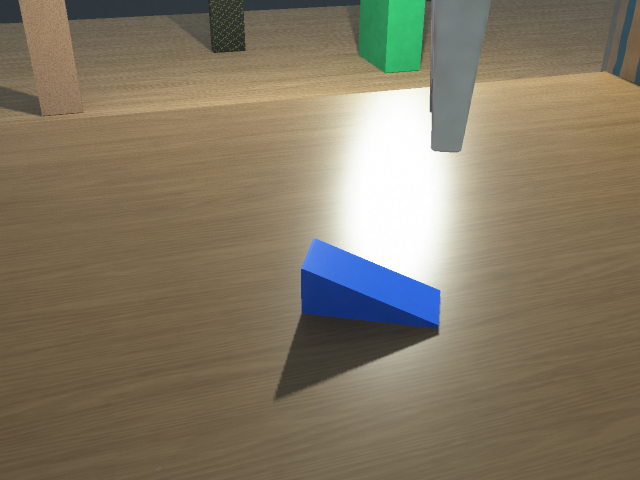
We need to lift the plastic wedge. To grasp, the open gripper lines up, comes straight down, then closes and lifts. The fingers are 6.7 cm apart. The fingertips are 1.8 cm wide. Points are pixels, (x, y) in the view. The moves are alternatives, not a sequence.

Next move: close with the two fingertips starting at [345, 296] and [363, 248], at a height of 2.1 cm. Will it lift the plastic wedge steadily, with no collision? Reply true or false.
true

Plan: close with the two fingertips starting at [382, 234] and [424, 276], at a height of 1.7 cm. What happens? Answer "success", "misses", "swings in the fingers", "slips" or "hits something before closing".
misses

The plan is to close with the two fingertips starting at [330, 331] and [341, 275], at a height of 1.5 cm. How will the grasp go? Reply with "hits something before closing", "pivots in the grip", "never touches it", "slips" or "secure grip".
hits something before closing
